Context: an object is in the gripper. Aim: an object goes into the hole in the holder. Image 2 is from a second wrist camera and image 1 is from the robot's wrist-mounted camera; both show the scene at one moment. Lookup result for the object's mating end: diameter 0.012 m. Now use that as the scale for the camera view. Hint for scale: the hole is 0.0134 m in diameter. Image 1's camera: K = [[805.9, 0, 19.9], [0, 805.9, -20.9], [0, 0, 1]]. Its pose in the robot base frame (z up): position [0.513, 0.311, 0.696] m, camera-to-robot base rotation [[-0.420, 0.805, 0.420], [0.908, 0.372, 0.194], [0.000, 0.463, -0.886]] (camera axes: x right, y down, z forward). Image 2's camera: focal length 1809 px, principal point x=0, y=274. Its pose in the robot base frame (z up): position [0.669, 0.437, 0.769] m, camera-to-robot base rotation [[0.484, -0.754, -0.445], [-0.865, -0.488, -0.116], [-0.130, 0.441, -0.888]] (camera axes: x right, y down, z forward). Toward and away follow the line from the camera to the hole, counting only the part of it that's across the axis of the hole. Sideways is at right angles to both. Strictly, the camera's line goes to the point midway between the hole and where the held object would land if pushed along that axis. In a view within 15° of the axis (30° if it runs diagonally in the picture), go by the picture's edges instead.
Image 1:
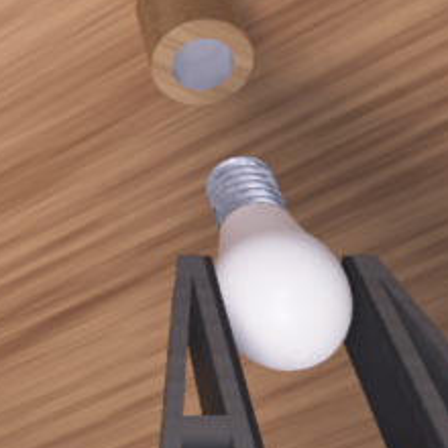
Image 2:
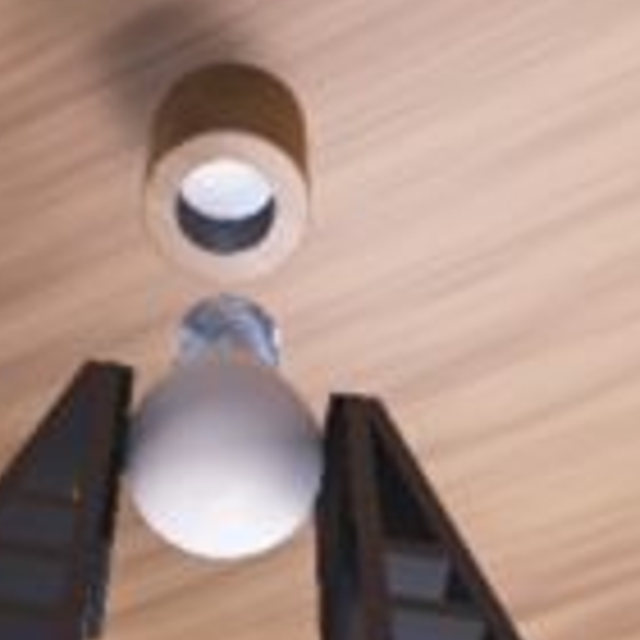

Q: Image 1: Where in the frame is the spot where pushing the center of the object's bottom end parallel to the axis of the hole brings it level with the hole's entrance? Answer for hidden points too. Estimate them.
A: x=198, y=65

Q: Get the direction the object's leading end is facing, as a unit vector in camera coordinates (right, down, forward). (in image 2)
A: [0.13, -0.44, 0.89]

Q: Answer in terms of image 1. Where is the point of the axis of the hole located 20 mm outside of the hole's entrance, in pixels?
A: x=223, y=122

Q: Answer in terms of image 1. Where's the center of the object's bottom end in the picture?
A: x=239, y=181

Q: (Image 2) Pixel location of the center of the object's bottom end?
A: x=227, y=339

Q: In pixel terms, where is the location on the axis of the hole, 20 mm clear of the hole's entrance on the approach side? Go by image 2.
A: x=222, y=276

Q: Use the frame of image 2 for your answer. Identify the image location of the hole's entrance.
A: x=225, y=209

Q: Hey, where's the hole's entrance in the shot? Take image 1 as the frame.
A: x=202, y=64

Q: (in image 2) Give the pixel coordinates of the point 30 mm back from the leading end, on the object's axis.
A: x=221, y=482

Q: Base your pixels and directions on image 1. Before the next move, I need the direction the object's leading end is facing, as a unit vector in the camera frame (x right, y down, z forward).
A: [0.00, -0.46, 0.89]

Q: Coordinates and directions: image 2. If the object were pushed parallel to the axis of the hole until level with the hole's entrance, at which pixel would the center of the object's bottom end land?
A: x=232, y=208

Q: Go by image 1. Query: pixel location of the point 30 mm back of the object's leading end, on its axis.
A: x=289, y=324
